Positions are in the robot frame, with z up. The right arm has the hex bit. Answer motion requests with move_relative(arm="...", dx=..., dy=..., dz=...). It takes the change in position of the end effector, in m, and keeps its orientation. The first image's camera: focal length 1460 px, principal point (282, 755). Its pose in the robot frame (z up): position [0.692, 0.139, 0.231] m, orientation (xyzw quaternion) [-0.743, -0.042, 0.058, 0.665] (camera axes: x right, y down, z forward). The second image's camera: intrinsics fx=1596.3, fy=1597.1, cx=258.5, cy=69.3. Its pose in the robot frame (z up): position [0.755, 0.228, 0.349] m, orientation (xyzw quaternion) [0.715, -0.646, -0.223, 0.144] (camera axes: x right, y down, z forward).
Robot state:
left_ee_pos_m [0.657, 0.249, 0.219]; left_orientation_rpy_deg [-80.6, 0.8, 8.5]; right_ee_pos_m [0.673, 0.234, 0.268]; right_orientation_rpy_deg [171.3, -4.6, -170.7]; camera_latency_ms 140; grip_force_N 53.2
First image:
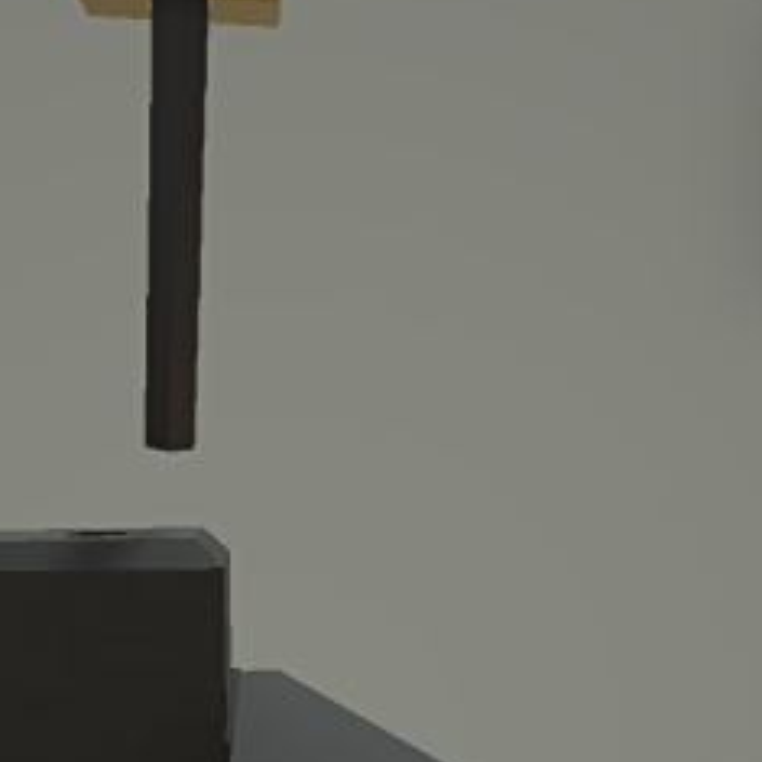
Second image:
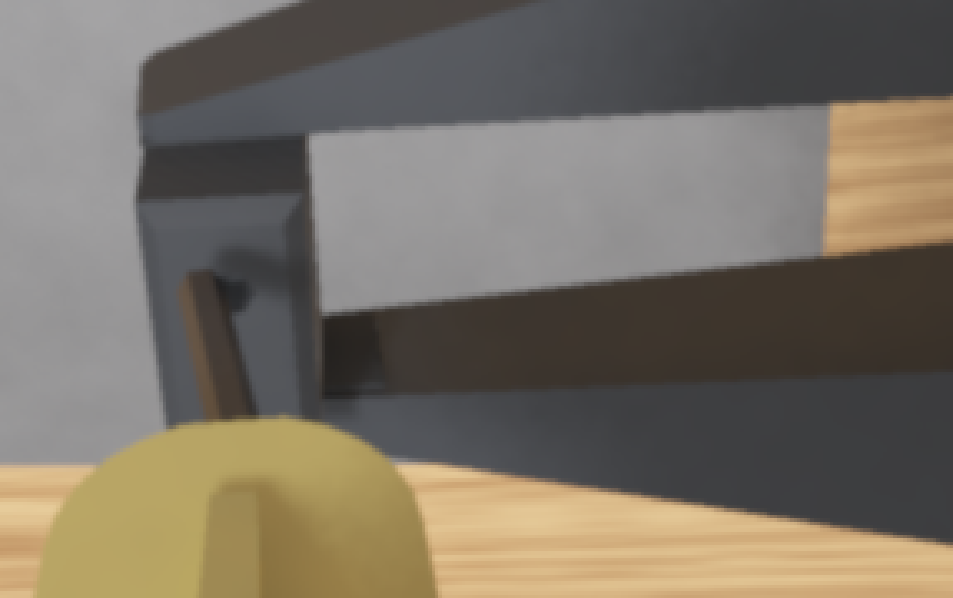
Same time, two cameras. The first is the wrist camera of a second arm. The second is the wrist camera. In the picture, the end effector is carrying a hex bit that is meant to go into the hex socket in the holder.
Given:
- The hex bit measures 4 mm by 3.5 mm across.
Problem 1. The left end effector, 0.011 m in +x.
move_relative(arm="left", dx=0.011, dy=0.000, dz=0.000)
